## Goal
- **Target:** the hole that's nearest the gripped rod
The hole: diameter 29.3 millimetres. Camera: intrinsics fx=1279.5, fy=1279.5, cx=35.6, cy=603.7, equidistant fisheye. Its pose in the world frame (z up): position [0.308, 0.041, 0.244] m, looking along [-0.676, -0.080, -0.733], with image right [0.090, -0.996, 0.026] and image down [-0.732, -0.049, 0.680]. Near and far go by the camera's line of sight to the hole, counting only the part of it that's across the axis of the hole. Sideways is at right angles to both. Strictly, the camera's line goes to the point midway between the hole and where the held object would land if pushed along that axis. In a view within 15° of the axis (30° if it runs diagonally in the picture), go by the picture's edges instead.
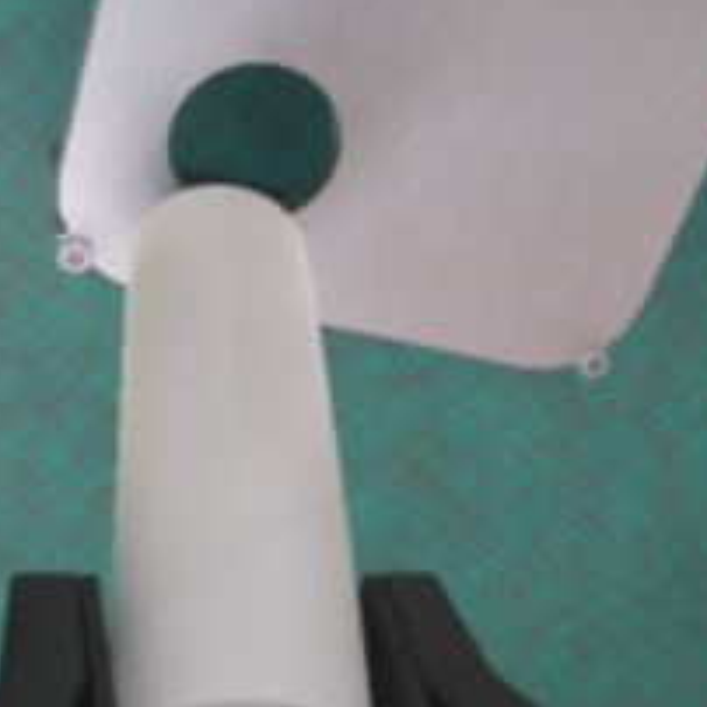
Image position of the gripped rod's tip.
[216, 263]

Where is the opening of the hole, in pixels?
[255, 144]

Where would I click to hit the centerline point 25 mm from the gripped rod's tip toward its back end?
[222, 356]

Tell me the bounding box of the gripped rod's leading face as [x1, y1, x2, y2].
[127, 186, 305, 335]

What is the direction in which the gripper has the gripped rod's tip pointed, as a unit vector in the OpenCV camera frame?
[0.08, -0.73, 0.68]

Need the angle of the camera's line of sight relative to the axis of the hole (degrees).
25°

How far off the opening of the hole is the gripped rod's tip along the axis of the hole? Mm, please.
17.2 mm

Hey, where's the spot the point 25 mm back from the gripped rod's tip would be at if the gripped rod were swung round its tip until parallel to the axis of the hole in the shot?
[242, 345]

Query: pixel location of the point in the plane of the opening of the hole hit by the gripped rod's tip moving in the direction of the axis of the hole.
[202, 216]

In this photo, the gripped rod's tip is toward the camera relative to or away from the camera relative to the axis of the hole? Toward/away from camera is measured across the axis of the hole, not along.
away

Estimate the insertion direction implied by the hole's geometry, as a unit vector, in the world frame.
[0.00, 0.00, -1.00]

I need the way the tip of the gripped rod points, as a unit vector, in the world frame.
[0.09, -0.10, -0.99]

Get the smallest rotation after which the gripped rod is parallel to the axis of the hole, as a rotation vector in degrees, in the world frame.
[6, 5, 0]

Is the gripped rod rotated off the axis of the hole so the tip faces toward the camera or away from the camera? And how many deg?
toward, 2°

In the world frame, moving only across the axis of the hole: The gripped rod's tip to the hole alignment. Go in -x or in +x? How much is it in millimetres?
+x, 14.2 mm

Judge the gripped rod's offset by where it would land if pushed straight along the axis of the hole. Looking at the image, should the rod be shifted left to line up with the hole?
No

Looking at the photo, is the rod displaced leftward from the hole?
Yes

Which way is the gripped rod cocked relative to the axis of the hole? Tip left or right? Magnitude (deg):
right, 7°

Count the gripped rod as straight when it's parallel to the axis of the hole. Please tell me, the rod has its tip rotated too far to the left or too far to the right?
Too far to the right.

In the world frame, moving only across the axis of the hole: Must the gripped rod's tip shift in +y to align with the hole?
no

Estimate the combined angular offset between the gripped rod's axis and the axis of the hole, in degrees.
7°
